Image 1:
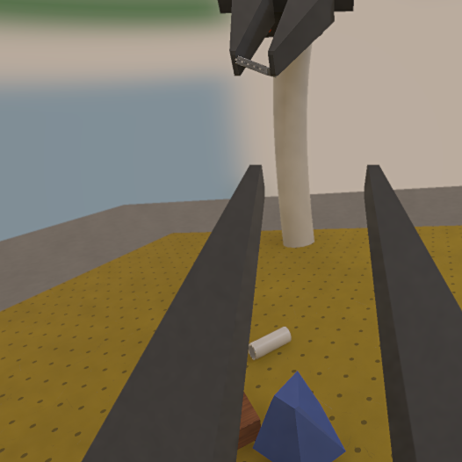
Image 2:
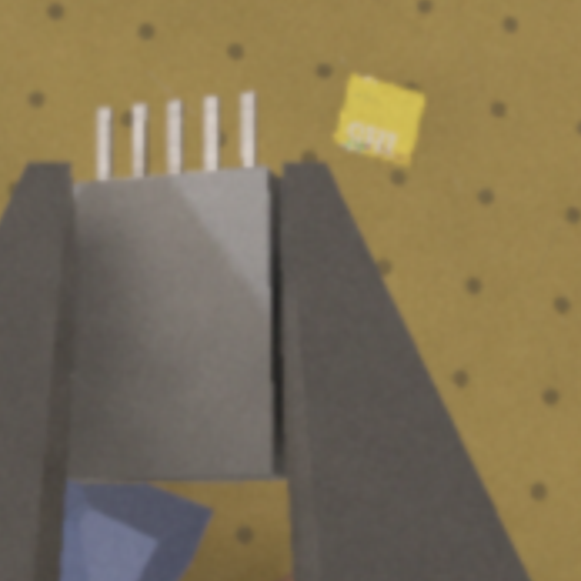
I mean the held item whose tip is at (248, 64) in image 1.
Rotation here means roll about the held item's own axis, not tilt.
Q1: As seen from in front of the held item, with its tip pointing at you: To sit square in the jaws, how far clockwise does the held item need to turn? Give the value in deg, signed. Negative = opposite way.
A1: -20
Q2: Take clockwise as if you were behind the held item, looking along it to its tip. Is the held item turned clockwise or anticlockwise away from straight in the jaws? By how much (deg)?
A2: anticlockwise, 20 deg
